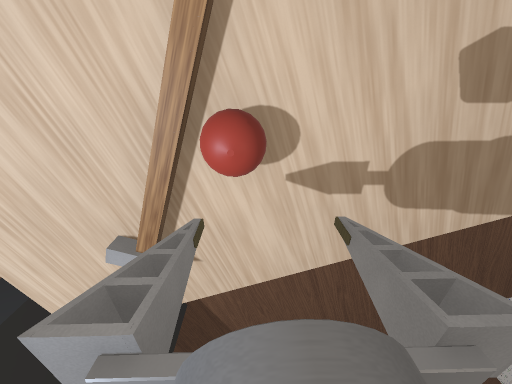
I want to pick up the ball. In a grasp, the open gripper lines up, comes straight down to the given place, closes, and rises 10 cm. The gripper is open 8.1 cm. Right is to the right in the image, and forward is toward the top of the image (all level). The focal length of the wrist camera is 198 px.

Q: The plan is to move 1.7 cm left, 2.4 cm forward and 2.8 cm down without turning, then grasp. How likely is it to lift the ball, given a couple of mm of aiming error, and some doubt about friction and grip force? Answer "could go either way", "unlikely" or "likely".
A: unlikely

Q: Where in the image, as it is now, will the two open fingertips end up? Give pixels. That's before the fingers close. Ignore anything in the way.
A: (183, 169) and (301, 168)

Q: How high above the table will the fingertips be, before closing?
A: 4.7 cm

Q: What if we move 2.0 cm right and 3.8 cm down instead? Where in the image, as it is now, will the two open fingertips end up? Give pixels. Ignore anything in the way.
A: (239, 193) and (341, 192)

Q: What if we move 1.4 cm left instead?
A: (181, 222) and (312, 220)
